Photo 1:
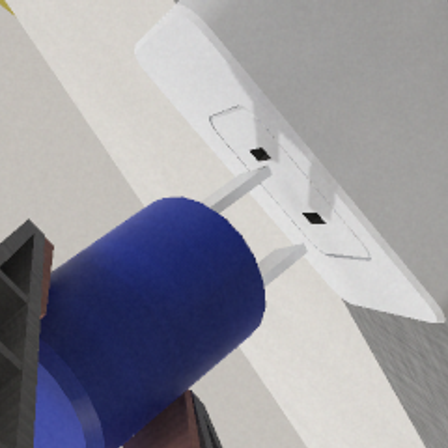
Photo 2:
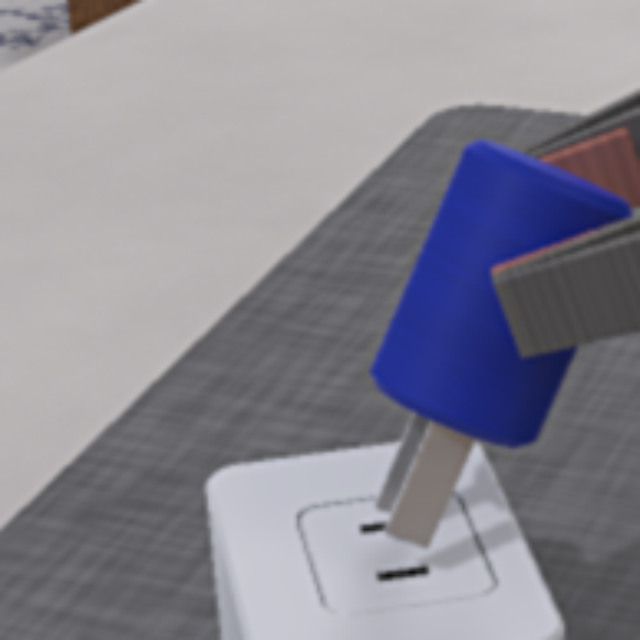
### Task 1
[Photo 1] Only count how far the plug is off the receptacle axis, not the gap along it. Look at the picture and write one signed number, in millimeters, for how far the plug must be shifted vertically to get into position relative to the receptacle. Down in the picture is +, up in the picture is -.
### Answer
-1.4 mm
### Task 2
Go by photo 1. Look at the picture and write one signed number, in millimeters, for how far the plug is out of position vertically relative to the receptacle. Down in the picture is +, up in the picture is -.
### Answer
+1.4 mm
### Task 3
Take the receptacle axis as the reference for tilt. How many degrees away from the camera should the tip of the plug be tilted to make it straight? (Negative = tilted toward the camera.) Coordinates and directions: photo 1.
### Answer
-31°
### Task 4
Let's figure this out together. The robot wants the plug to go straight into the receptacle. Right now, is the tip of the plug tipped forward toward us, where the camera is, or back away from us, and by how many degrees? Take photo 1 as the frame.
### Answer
Back away from us, 31 degrees.
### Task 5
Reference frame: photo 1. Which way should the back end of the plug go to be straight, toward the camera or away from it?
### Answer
Away from the camera, by 31°.
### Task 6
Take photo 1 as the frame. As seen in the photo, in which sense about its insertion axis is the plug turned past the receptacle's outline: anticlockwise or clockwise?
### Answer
clockwise
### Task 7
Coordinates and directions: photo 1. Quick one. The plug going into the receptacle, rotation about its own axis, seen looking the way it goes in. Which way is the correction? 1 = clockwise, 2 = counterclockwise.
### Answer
2
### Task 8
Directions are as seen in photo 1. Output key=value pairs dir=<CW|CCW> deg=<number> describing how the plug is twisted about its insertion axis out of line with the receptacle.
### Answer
dir=CW deg=7
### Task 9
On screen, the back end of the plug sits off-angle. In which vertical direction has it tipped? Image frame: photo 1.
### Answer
Up
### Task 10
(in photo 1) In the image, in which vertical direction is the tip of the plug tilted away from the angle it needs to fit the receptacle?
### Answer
Down
